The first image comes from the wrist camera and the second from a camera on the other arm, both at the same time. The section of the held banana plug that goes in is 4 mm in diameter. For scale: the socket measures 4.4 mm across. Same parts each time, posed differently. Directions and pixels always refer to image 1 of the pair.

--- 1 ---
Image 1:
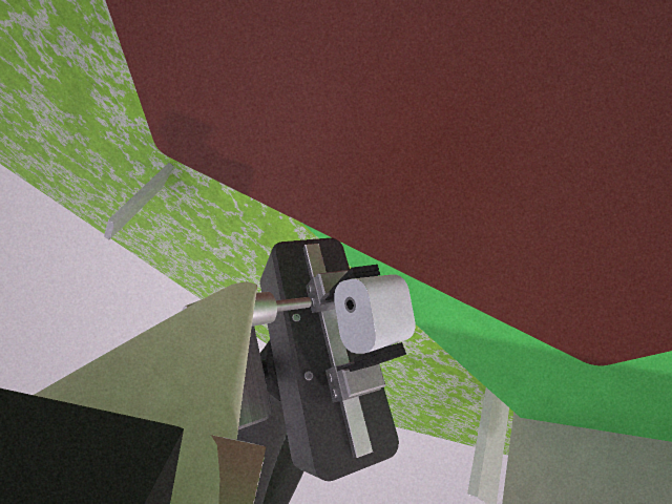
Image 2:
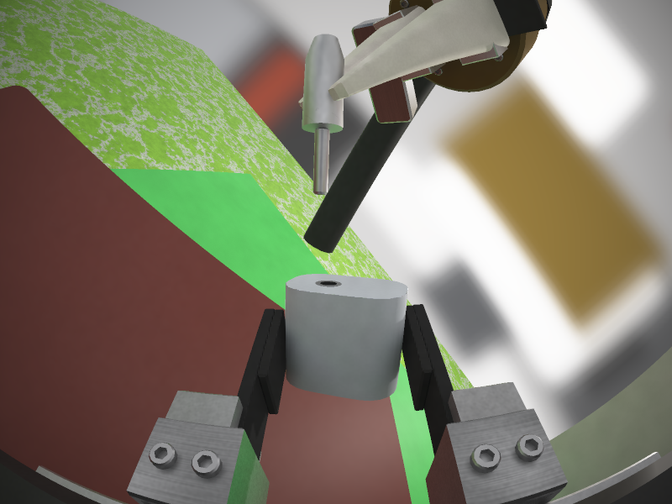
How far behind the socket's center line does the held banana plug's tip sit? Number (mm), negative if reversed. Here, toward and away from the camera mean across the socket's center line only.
-2
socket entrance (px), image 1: x=350, y=304
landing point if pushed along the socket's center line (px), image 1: x=352, y=295
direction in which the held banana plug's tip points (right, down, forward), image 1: [0.74, 0.00, 0.67]

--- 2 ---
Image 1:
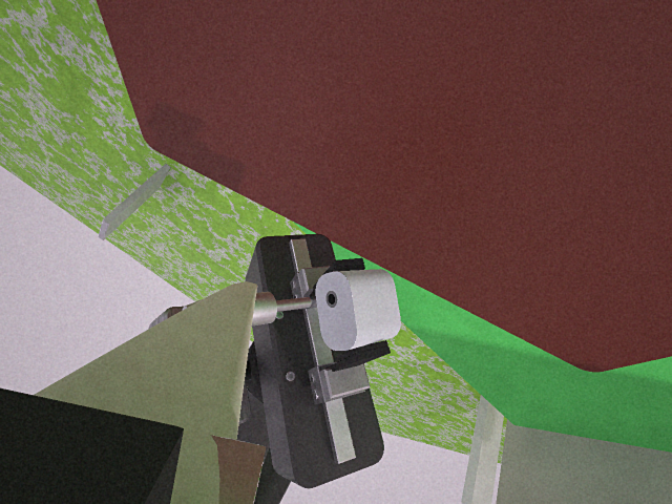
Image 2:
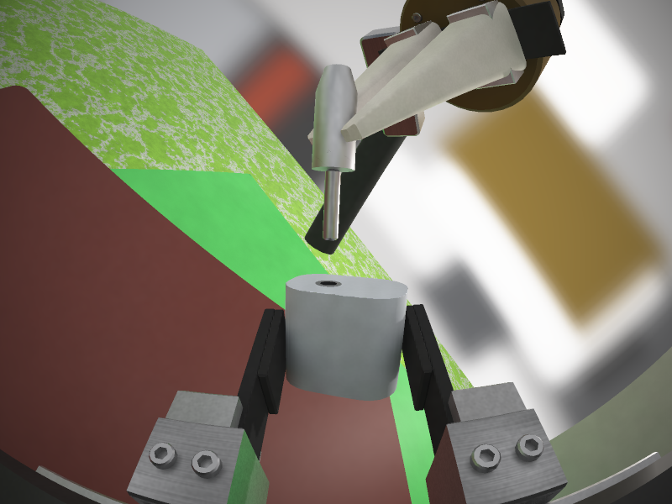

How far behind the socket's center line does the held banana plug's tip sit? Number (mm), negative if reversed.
0
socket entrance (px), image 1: x=331, y=299
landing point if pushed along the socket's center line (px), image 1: x=331, y=299
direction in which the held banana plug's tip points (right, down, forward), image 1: [0.74, 0.00, 0.67]

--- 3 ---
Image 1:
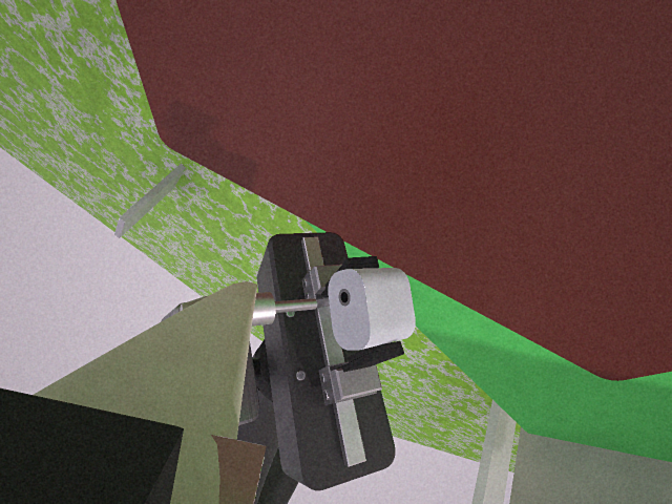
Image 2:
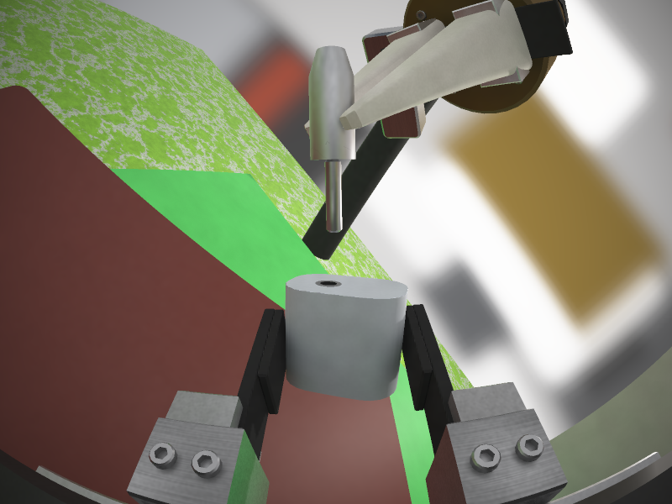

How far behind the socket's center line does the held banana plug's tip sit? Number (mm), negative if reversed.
1
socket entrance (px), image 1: x=344, y=297
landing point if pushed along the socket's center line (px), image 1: x=343, y=300
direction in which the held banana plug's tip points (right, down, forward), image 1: [0.85, 0.00, 0.52]

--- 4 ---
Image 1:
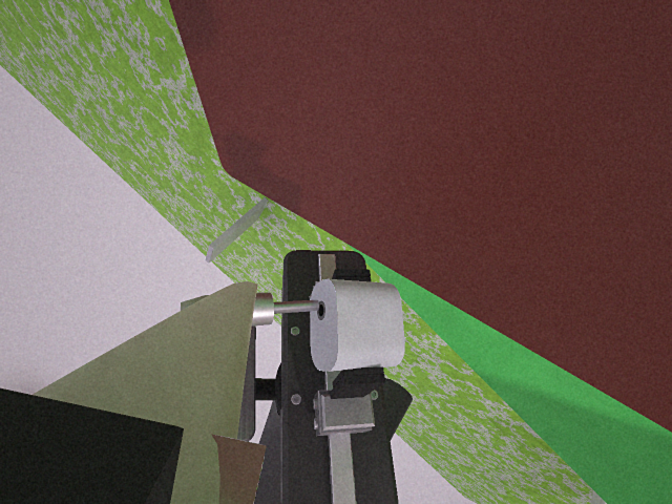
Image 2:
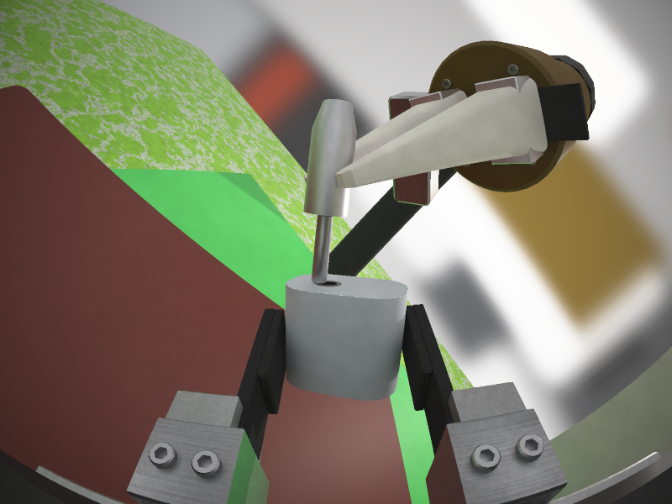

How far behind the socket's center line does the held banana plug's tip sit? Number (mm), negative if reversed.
2
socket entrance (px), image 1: x=321, y=310
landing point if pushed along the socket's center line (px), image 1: x=319, y=305
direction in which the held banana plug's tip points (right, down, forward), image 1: [0.90, 0.01, 0.43]

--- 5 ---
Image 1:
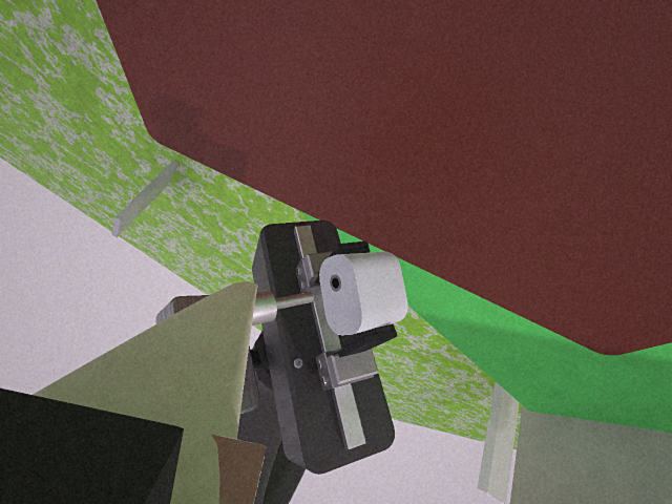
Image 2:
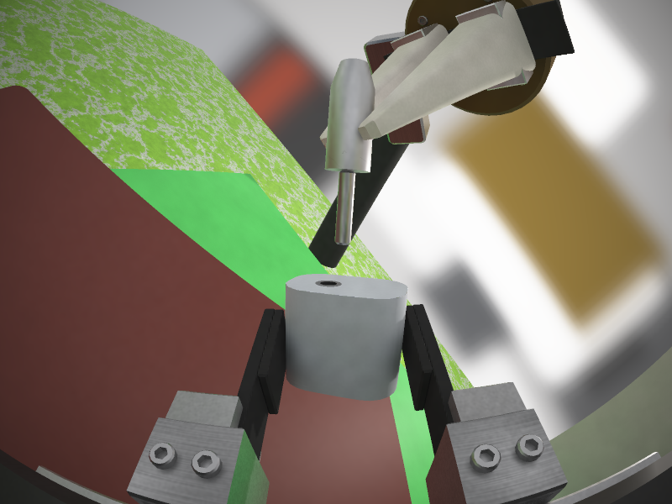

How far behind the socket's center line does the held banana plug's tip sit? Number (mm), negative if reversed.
2
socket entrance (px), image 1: x=335, y=283
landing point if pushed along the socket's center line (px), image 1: x=333, y=293
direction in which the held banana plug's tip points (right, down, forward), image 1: [0.78, -0.08, 0.62]

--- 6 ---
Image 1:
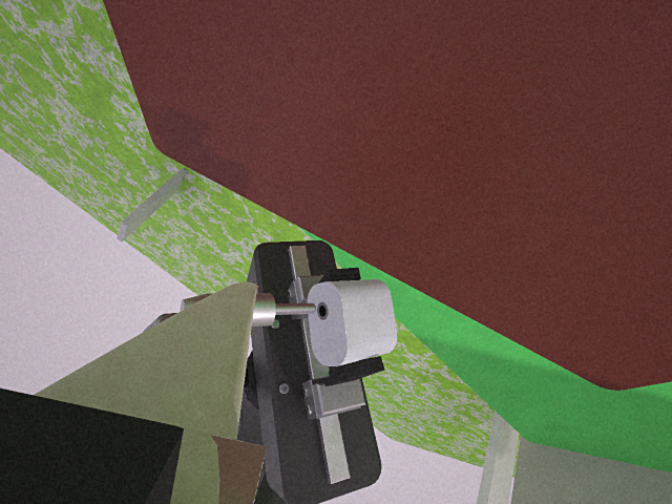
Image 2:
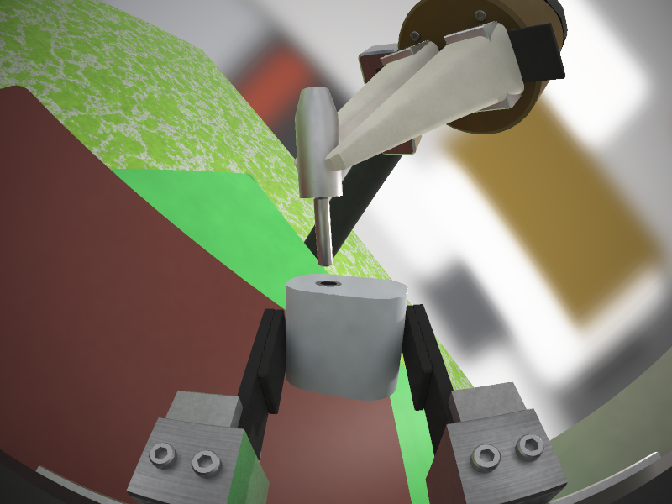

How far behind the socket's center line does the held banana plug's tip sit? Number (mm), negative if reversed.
-1
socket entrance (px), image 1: x=322, y=311
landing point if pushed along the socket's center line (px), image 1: x=323, y=307
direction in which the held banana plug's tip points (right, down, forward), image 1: [0.83, 0.07, 0.55]
